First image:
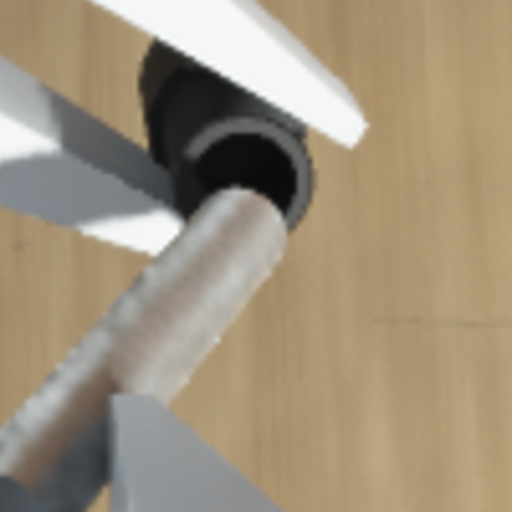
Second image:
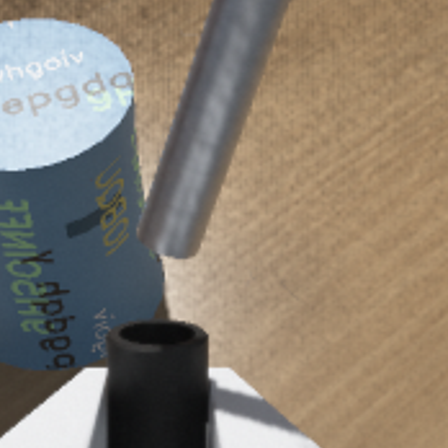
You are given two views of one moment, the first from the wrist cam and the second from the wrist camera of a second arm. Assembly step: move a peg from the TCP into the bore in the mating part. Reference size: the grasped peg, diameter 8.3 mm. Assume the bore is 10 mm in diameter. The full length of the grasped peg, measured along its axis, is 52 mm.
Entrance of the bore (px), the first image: (243,183)
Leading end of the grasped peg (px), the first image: (241,232)
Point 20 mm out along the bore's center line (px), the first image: (264,251)
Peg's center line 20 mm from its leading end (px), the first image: (161,327)
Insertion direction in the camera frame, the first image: [-0.05, -0.27, 0.96]
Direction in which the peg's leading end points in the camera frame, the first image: [0.35, -0.35, 0.87]
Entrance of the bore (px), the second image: (157,333)
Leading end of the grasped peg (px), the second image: (167,240)
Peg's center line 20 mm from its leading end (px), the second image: (217,98)
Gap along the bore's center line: 12.4 mm
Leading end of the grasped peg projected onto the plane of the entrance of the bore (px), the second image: (167,334)
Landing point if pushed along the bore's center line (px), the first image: (229,191)
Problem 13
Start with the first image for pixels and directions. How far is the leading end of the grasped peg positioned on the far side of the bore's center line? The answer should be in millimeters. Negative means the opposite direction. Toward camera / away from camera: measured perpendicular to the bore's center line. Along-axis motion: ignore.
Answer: 0.3
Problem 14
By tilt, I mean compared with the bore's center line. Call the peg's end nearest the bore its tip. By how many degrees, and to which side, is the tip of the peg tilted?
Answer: 24° to the right
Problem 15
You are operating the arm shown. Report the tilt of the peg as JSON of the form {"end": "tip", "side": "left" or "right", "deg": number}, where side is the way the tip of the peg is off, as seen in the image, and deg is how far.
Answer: {"end": "tip", "side": "right", "deg": 24}
